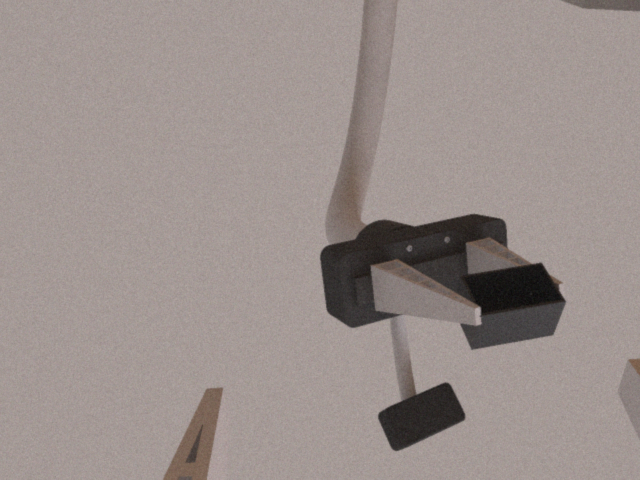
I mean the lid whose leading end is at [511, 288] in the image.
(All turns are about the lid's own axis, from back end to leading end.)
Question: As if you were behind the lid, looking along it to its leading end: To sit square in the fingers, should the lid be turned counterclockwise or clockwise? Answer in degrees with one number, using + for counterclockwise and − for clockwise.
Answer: -13
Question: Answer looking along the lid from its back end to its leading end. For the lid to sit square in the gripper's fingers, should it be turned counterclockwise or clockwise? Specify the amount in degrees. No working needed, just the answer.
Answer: clockwise, 13°
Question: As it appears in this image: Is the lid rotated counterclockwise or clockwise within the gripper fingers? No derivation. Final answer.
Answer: clockwise
